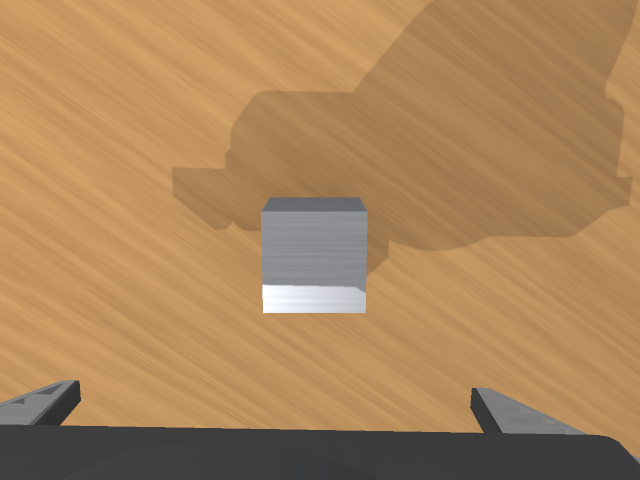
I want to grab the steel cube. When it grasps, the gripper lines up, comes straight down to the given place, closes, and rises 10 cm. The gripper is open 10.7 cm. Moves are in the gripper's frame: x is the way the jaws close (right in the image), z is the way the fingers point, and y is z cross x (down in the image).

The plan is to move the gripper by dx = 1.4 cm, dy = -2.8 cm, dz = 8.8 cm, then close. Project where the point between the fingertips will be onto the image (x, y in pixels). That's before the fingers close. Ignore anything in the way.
(324, 232)

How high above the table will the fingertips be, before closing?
0.5 cm

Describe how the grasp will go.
It's held firmly, and lifts cleanly.
